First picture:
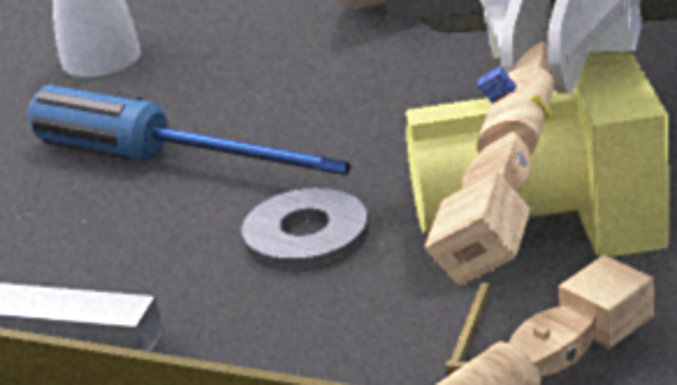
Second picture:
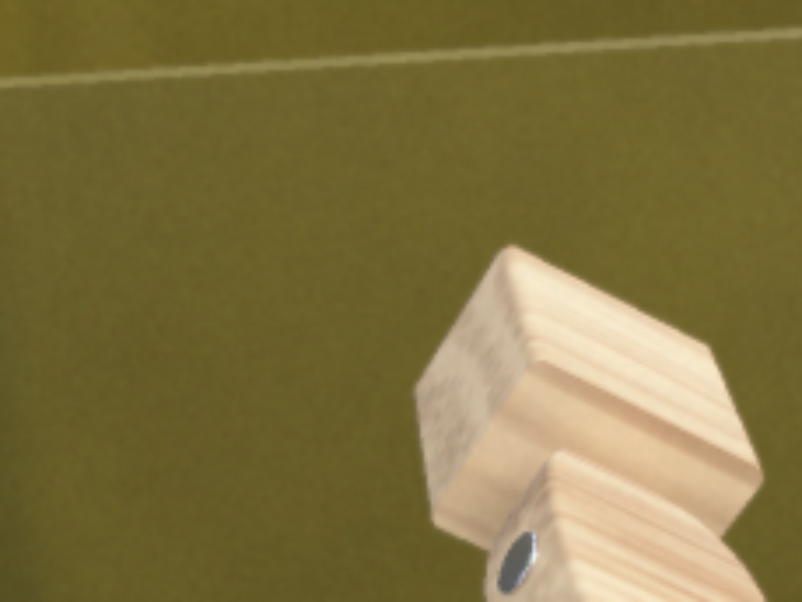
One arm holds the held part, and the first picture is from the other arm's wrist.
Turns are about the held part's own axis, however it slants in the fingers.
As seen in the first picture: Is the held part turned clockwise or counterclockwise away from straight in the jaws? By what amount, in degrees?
28° counterclockwise
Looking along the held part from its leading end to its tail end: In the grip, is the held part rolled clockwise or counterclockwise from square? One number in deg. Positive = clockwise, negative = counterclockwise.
-28
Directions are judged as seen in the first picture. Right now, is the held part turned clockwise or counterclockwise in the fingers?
counterclockwise
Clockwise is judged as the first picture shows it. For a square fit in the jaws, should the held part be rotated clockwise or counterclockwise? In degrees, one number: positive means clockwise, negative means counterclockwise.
+28
